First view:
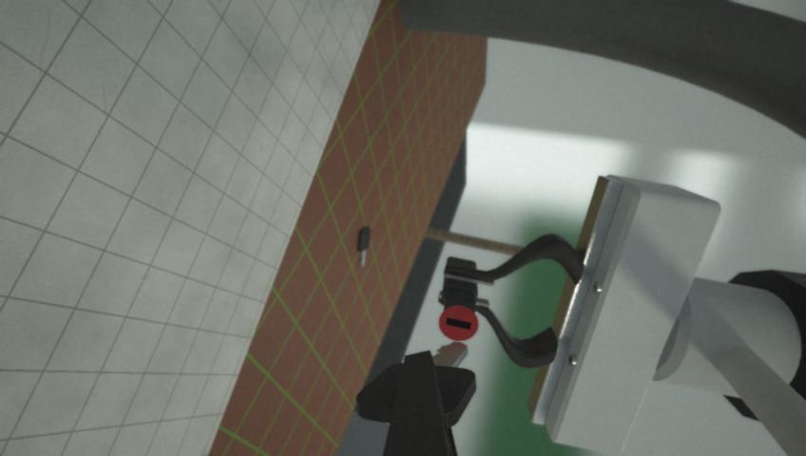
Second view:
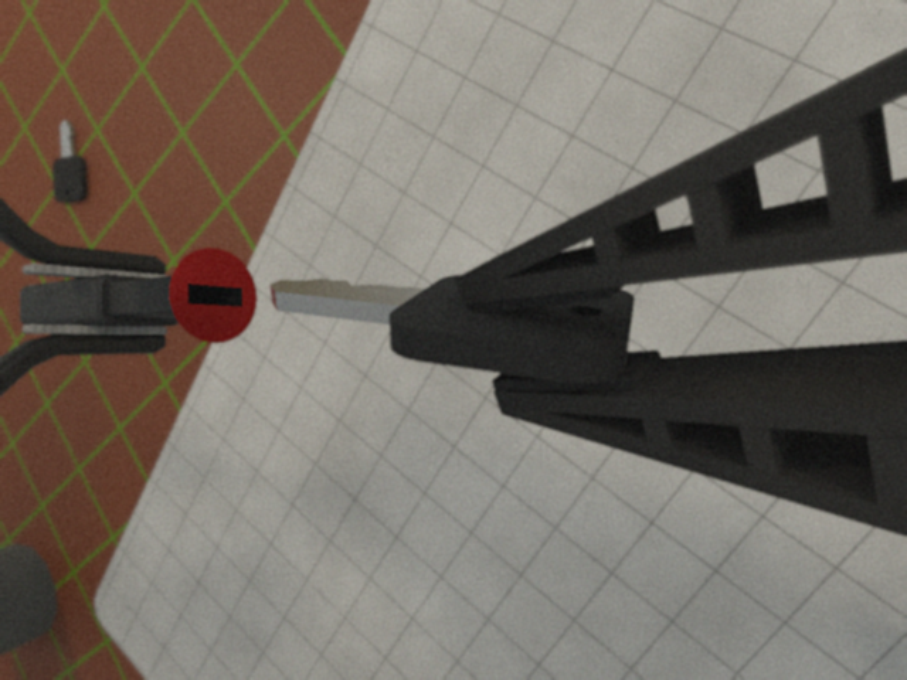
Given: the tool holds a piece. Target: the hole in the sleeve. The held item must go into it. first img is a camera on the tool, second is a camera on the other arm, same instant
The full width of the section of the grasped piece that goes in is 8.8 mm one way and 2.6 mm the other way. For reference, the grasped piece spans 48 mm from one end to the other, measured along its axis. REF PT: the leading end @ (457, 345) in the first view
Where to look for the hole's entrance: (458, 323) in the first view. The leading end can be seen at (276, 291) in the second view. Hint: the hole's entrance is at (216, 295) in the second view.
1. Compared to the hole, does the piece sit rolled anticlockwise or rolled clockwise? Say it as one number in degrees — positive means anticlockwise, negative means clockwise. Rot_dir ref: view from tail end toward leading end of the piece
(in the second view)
18
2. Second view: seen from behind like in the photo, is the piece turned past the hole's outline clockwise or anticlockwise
anticlockwise
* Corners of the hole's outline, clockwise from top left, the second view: (187, 283), (242, 288), (242, 306), (187, 304)
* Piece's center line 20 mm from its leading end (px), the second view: (408, 305)
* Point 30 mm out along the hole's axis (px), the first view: (456, 373)
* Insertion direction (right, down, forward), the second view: [-0.82, 0.00, 0.58]
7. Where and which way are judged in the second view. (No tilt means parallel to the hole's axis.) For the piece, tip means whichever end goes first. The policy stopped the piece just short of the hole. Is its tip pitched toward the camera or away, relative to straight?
Its tip is pitched toward the camera.
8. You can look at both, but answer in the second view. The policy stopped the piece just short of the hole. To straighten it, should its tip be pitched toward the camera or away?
Its tip should be pitched away from the camera.
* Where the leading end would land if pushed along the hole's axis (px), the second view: (215, 295)
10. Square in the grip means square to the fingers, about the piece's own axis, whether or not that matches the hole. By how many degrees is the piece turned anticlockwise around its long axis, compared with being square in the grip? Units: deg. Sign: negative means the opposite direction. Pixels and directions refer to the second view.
-2
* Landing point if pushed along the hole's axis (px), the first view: (458, 323)
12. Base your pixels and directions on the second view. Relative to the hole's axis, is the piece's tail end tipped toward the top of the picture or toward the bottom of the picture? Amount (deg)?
9° down
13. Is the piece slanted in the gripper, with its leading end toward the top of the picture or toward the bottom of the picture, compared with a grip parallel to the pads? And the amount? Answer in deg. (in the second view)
20° up
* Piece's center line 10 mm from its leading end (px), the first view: (448, 356)
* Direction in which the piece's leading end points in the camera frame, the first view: [0.42, -0.09, 0.90]
